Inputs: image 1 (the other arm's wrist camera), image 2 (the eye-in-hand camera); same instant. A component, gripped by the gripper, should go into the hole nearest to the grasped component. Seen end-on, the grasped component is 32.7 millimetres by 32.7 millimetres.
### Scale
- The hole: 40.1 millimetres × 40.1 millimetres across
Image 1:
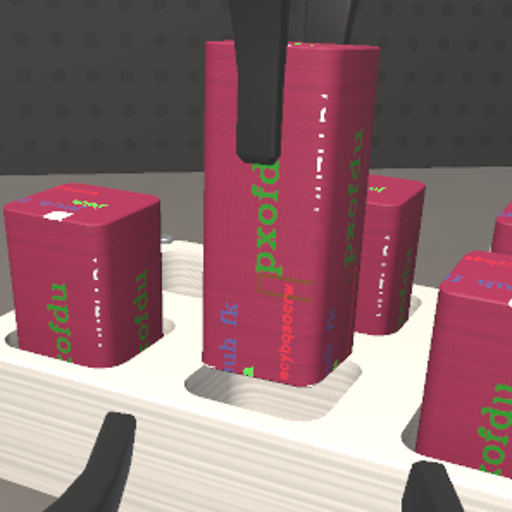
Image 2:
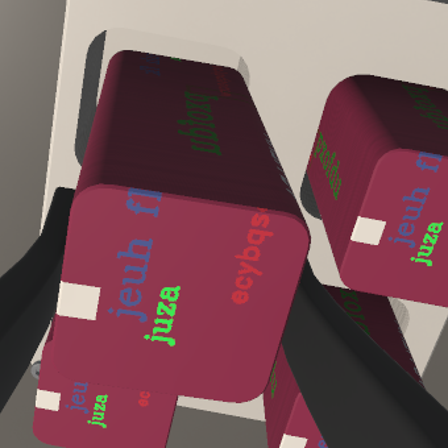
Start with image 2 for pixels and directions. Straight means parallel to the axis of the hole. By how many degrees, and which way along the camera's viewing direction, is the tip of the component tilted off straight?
1.6° away from the camera
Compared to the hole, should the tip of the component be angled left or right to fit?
Right.
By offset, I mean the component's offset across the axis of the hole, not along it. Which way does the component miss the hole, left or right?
right
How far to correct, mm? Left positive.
2 mm
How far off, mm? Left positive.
-2 mm
